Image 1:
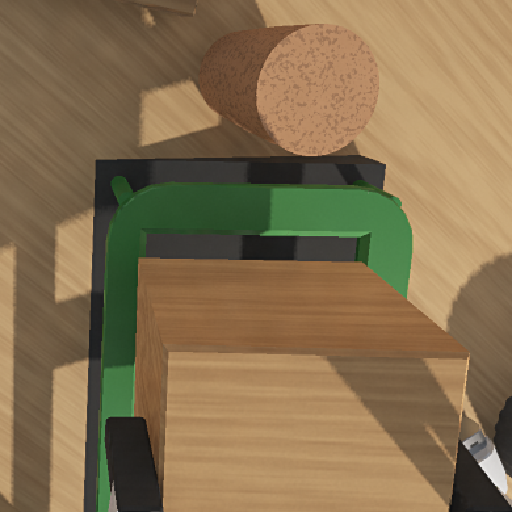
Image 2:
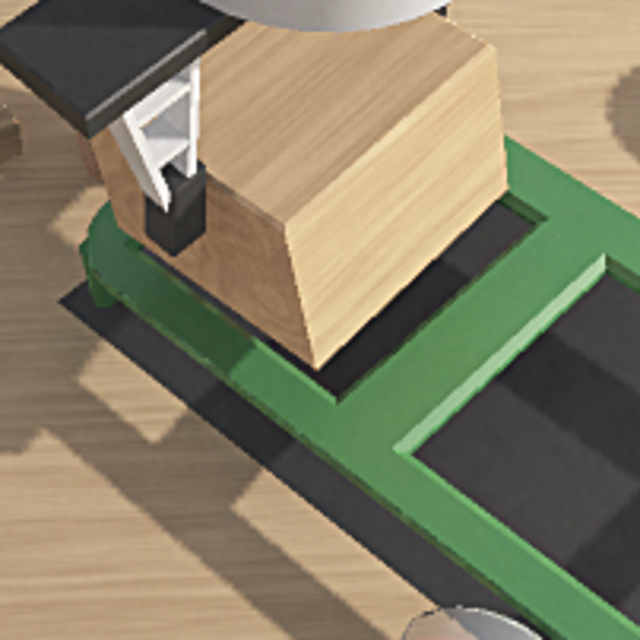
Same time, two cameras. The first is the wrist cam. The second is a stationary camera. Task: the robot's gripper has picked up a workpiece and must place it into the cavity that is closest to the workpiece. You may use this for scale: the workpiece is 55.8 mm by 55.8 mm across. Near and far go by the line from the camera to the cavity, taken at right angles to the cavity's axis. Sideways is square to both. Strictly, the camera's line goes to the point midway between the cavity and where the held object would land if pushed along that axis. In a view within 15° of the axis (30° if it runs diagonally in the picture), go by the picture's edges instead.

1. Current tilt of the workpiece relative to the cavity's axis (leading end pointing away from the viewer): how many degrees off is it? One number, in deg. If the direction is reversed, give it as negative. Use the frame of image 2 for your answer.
+2
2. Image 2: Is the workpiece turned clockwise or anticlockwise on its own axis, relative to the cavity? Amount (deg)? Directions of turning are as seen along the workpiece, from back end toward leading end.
1° anticlockwise
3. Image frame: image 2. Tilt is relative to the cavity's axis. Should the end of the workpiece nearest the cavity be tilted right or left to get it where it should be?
left
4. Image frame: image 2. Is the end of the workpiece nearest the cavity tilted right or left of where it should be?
right
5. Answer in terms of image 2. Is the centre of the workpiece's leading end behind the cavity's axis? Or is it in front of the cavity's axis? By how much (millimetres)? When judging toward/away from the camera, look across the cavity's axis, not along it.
3.3 mm in front
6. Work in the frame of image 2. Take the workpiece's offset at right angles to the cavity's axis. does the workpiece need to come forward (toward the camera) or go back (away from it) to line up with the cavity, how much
back, 3.3 mm
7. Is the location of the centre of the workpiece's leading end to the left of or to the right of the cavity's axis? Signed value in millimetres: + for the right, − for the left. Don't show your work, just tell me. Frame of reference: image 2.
-3.9
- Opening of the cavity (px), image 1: (247,337)
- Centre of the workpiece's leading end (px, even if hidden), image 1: (242,359)
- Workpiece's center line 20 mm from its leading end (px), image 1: (266,408)
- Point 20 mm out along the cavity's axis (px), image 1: (275,379)
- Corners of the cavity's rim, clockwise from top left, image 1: (147,235), (363,238), (341,433), (137,430)
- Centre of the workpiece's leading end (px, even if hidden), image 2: (313,210)
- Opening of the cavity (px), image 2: (336,230)
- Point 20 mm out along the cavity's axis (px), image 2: (327,165)
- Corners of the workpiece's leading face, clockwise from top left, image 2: (126,229), (311,73), (501,191), (317,366)
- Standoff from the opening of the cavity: 10.9 mm
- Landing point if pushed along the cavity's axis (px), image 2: (319,245)
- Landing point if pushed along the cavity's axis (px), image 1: (229,337)
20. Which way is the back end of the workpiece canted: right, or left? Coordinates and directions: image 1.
It's canted left.
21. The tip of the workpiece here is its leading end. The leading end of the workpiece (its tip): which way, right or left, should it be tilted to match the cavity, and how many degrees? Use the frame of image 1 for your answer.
Left, 3°
